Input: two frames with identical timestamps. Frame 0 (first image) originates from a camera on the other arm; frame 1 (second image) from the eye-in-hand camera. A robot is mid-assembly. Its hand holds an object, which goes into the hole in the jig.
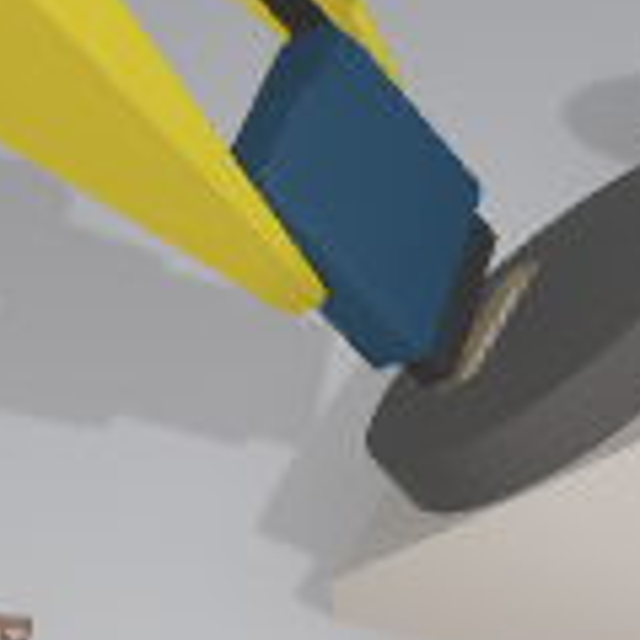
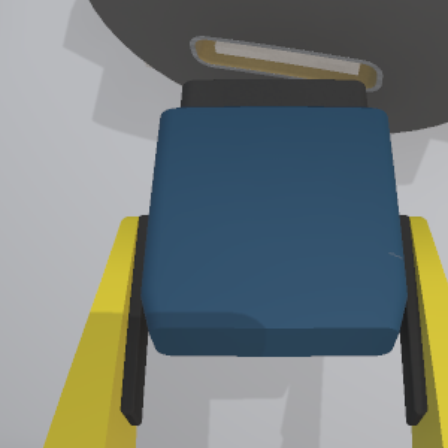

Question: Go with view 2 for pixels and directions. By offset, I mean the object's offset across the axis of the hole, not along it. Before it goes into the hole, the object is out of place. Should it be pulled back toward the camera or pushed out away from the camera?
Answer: Pulled back
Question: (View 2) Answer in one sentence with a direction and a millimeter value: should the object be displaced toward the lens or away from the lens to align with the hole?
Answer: It should be displaced 3.7 mm toward the lens.
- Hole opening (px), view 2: (284, 63)
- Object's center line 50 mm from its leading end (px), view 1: (275, 104)
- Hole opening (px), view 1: (490, 323)
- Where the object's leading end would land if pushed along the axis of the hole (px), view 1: (478, 327)
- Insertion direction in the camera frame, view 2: [0.24, -0.93, 0.28]
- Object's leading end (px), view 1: (460, 308)
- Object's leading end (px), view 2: (274, 92)
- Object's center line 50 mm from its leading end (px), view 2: (274, 340)
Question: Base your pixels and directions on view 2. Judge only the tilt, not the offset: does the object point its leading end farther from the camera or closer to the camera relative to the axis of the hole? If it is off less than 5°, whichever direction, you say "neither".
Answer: Farther
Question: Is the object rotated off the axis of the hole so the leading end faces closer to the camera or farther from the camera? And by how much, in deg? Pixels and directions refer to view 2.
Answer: Farther, 13°
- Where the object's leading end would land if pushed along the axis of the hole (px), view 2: (279, 72)
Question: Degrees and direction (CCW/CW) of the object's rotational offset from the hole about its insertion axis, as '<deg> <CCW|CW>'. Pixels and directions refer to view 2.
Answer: 3 CW
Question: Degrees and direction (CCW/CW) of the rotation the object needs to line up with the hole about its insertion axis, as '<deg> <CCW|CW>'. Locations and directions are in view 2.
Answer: 3 CCW
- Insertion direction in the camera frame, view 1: [0.64, 0.74, 0.19]
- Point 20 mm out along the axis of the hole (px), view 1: (413, 235)
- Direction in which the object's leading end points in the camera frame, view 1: [0.60, 0.65, 0.47]
